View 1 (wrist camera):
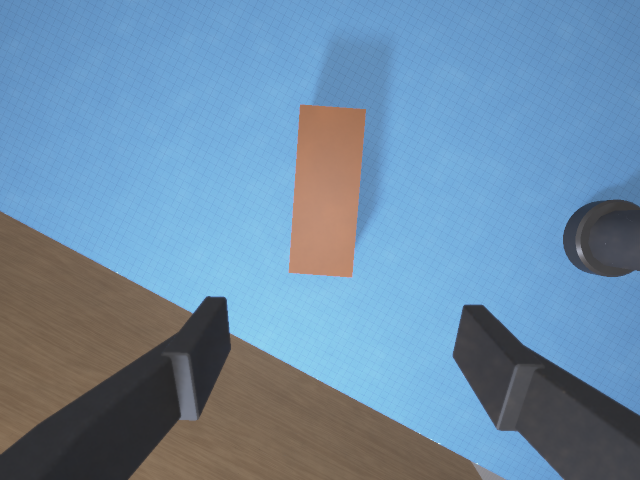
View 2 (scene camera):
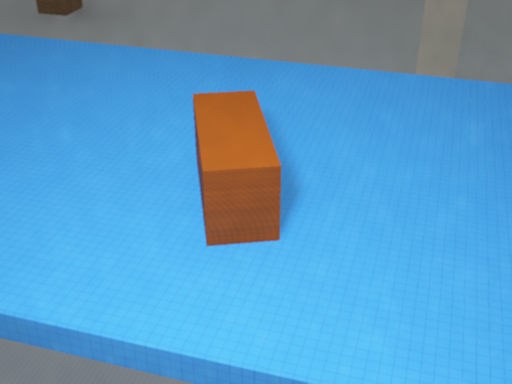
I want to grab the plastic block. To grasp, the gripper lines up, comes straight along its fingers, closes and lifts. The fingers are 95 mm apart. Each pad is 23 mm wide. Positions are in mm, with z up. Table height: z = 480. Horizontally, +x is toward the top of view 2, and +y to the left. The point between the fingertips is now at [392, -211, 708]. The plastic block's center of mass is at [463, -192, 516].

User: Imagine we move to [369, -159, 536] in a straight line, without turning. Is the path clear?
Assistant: No
